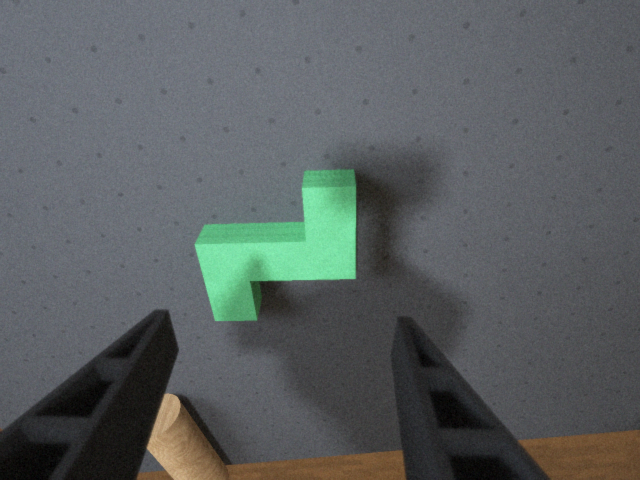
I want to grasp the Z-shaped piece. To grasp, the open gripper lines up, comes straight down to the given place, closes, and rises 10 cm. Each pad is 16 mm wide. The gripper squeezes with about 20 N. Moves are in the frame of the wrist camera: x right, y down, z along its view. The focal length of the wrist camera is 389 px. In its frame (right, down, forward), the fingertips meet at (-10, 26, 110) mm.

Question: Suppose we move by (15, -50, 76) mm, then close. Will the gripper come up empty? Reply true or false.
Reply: true

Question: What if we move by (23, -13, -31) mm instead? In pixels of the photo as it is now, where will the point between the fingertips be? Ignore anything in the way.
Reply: (383, 307)

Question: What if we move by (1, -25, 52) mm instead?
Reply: (298, 244)

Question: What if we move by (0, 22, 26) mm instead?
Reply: (290, 379)

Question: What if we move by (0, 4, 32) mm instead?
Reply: (292, 322)
